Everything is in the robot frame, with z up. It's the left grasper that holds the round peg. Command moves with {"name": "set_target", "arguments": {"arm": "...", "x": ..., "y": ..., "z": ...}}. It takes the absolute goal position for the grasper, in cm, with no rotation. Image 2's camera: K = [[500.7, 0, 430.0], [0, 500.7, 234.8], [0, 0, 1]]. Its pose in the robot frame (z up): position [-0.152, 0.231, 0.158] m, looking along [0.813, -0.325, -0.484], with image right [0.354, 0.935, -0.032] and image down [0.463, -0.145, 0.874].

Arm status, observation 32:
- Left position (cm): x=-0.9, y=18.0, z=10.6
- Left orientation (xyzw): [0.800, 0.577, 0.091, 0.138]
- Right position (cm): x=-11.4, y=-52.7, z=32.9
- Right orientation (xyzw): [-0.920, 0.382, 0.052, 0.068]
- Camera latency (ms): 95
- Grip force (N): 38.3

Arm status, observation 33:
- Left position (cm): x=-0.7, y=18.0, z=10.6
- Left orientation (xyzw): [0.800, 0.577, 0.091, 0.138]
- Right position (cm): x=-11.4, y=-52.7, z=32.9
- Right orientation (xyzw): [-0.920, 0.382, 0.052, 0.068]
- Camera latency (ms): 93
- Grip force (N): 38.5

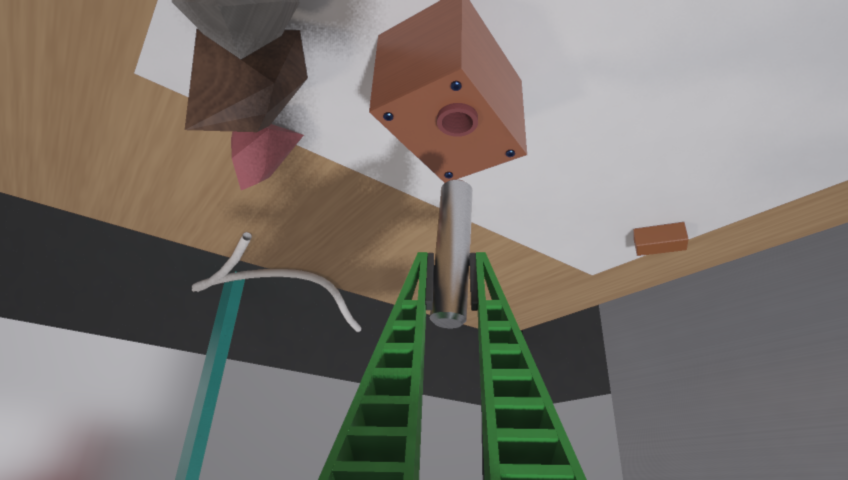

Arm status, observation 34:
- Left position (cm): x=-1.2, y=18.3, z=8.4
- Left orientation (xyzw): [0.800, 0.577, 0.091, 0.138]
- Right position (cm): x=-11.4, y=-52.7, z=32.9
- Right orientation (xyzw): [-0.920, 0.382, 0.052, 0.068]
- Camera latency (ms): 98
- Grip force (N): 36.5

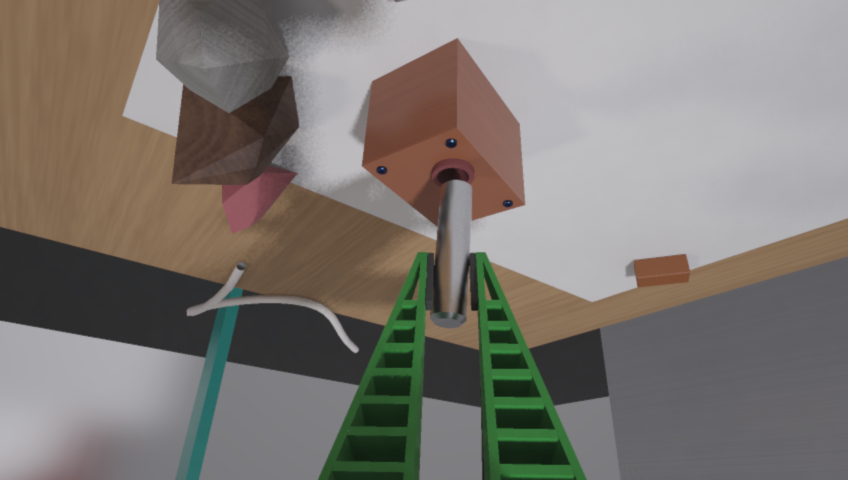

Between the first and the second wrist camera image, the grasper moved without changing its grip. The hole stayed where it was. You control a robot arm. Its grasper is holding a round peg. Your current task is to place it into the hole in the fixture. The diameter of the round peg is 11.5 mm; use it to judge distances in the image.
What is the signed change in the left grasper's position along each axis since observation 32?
x=-0.3, y=0.3, z=-2.2

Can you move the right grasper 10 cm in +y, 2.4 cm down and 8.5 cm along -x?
{"name": "set_target", "arguments": {"arm": "right", "x": -19.9, "y": -42.7, "z": 30.5}}
